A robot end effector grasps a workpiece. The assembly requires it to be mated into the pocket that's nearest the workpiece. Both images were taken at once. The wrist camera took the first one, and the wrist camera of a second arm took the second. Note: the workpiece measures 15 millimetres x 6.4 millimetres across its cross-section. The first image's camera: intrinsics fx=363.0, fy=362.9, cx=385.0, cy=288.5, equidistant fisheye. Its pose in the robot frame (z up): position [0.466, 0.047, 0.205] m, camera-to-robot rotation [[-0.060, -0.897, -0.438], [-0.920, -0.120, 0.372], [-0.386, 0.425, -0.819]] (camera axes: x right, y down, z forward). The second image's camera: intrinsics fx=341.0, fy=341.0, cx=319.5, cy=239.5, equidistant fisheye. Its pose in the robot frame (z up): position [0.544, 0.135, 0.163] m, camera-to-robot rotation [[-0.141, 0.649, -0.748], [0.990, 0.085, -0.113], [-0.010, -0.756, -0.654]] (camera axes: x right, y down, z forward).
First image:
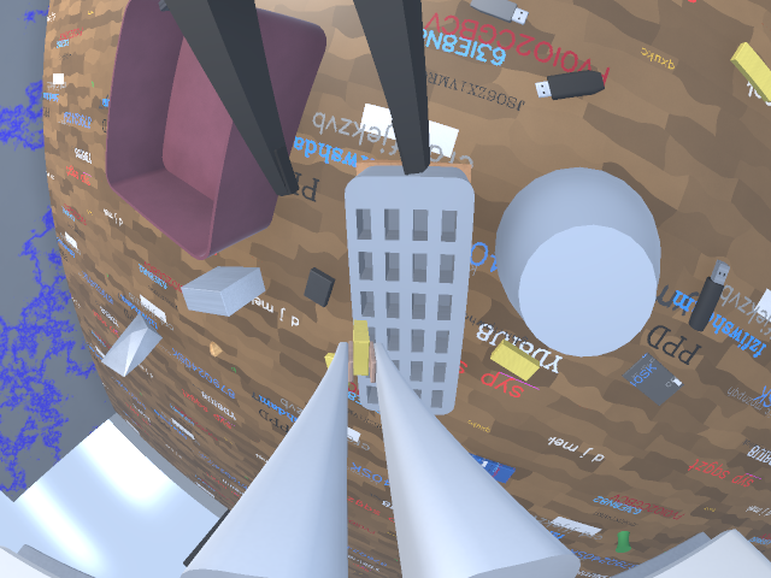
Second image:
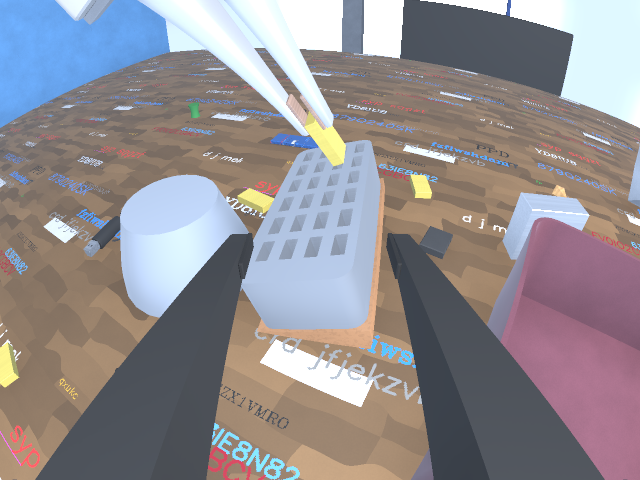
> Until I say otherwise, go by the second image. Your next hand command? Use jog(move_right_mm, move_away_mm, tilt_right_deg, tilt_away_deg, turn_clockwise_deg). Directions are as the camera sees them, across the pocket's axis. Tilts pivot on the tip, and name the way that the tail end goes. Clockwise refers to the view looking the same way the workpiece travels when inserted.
jog(-0.5, -2.9, 16, 12, -4)
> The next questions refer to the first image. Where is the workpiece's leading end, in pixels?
[359, 334]
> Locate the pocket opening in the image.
[367, 304]
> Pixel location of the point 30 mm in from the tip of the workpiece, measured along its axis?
[361, 358]
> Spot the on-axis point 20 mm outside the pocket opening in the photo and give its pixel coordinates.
[360, 324]
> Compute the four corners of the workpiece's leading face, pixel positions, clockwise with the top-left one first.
[353, 319], [366, 320], [365, 349], [352, 348]
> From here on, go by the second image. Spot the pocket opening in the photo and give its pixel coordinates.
[350, 195]
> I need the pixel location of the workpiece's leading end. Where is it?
[340, 156]
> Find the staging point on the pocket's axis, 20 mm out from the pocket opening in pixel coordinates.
[342, 166]
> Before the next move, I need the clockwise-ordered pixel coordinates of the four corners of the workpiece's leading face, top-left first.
[336, 149], [346, 145], [343, 163], [333, 166]
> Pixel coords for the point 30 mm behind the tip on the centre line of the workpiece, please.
[312, 117]
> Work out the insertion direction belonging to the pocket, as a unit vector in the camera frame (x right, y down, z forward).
[0.27, 0.76, 0.59]
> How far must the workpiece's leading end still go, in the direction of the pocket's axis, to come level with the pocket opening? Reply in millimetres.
25.0 mm
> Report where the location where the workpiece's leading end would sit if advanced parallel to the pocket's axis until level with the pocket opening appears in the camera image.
[350, 192]
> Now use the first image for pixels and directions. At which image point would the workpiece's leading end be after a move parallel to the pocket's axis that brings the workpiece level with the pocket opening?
[368, 309]
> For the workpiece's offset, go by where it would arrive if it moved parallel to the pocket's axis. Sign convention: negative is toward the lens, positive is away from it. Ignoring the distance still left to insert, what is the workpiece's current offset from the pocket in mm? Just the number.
2.7
